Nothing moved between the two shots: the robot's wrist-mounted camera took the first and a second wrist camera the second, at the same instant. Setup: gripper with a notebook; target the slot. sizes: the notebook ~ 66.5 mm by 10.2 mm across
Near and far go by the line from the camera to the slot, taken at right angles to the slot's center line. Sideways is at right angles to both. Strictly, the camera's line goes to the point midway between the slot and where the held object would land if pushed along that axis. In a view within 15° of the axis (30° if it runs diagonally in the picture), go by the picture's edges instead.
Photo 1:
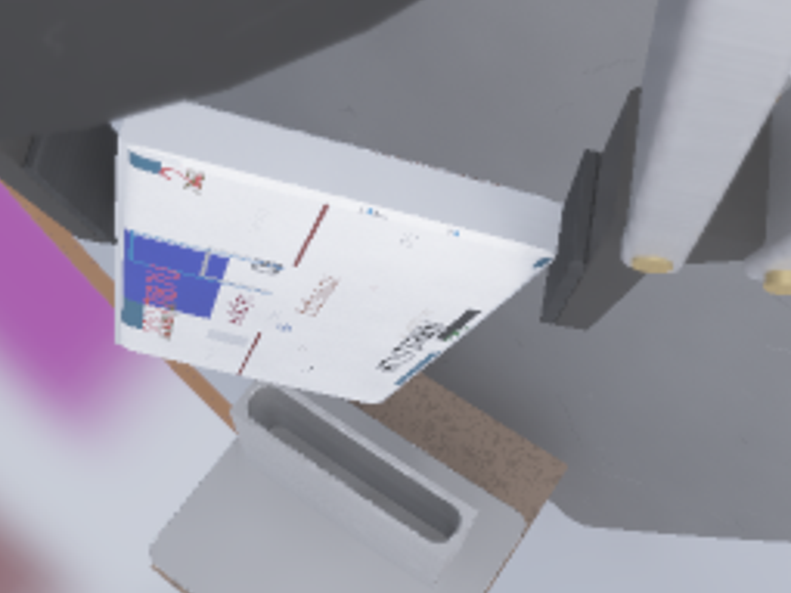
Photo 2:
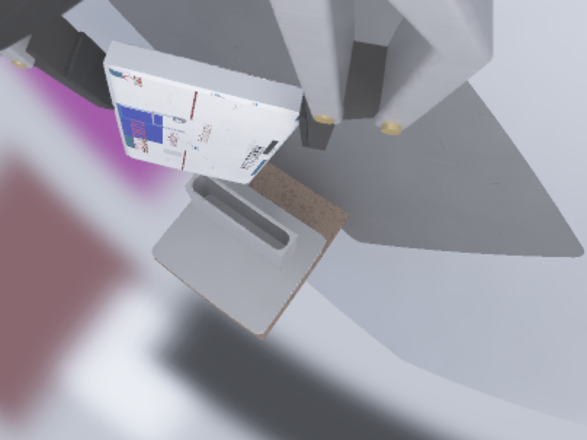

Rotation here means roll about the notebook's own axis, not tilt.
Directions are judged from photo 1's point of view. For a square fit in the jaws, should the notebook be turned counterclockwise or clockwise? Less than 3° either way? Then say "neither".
Clockwise
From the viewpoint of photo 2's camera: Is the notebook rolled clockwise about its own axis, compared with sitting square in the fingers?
No
